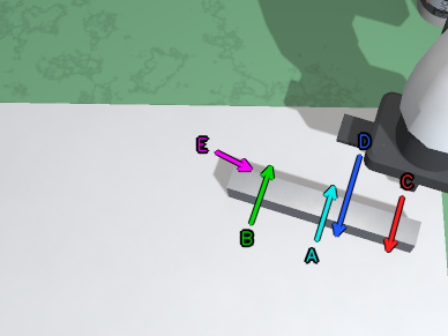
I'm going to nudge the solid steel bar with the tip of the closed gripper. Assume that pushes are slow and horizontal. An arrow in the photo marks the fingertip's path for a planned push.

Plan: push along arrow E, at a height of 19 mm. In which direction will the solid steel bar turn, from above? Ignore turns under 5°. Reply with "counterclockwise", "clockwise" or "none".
none
